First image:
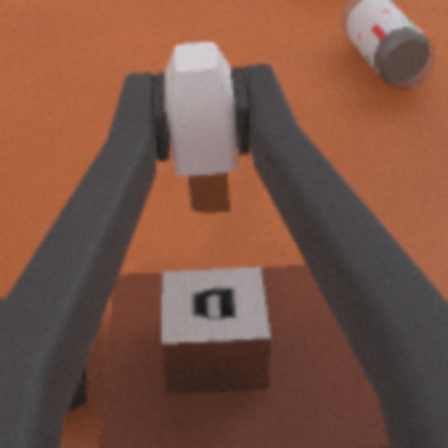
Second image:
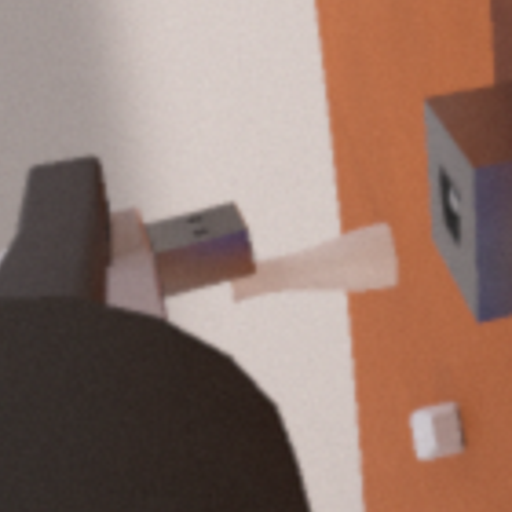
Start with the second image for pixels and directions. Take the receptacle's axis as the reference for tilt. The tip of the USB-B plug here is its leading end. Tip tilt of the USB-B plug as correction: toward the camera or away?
As correction, the tip should be tilted 4° toward the camera.
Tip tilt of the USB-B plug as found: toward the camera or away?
As found, the tip is tilted 4° away from the camera.
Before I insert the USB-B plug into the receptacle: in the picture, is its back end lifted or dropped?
Dropped
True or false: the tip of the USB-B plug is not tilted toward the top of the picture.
False
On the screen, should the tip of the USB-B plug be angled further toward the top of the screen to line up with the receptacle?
No
